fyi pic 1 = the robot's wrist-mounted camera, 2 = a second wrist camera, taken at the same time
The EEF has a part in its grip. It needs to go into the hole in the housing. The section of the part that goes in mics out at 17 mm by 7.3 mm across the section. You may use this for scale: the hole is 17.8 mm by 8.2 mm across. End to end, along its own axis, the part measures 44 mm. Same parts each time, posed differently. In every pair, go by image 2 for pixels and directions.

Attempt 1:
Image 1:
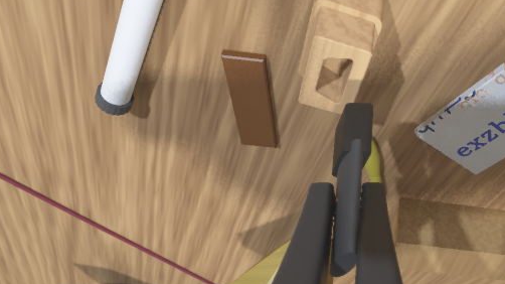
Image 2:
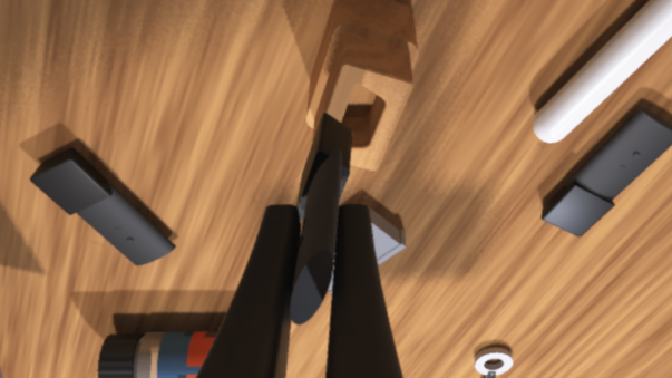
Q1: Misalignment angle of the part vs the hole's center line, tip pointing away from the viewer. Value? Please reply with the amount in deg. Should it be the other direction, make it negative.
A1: 6.2
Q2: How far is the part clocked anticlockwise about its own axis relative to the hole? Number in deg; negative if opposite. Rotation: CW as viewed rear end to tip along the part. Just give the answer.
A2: -0.7
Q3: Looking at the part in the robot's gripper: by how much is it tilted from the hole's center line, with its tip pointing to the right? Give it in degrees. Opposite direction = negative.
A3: 1.9
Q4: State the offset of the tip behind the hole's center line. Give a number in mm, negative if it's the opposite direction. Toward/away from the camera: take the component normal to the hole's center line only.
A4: -1.7
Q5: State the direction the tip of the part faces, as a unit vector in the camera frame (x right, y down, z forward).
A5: [0.00, -0.62, 0.78]

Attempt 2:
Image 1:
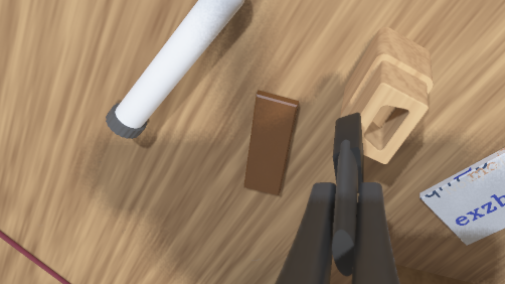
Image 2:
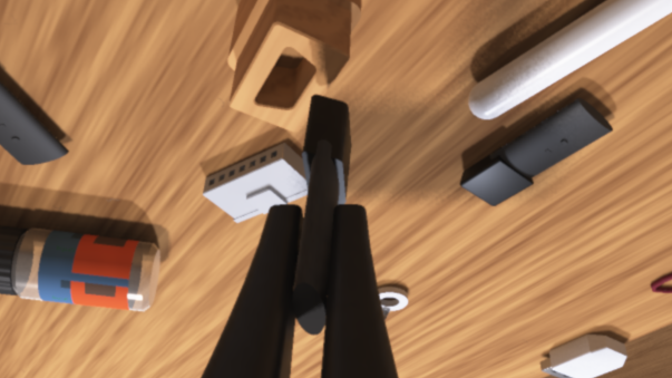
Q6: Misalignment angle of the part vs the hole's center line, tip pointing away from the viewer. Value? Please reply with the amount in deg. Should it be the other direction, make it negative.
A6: 1.6
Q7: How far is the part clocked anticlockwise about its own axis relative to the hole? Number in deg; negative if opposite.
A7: 31.4
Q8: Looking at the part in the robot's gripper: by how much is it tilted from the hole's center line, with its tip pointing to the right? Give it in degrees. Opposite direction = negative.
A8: 2.7
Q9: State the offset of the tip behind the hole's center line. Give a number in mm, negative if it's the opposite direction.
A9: 1.6
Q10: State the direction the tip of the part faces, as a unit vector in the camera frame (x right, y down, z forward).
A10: [0.04, -0.81, 0.58]
